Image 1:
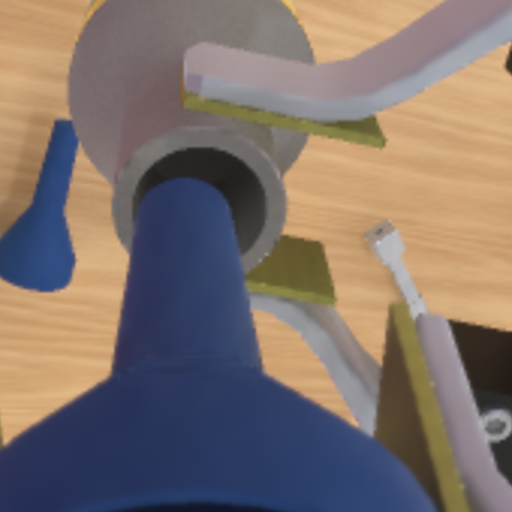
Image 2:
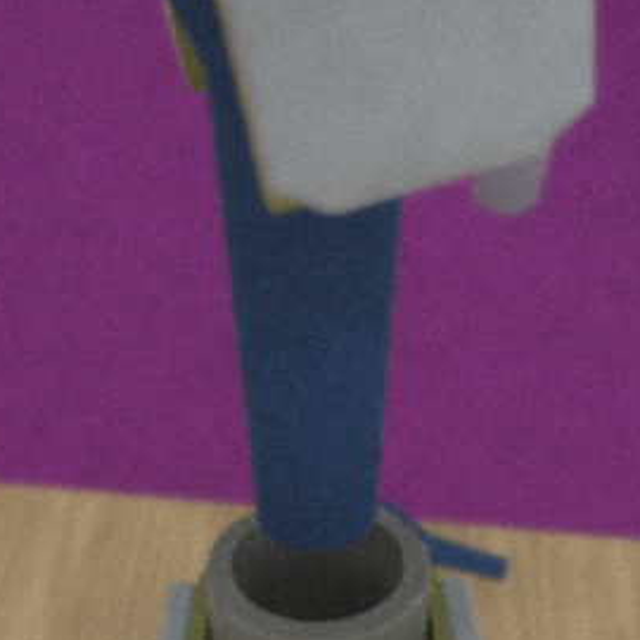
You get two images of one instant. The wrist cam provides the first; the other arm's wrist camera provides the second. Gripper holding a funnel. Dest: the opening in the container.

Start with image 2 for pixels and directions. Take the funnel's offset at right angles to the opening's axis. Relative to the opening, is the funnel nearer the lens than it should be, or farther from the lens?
Farther
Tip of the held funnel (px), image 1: [184, 221]
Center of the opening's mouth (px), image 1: [199, 210]
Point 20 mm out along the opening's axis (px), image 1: [203, 286]
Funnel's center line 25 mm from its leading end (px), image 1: [186, 327]
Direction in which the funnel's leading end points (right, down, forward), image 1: [-0.01, -0.39, 0.92]
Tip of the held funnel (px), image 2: [316, 512]
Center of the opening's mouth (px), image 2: [317, 559]
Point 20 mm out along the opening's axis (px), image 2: [314, 381]
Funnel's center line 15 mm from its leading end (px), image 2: [314, 377]
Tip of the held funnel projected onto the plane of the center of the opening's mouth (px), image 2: [317, 546]
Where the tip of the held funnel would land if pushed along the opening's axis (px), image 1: [183, 207]
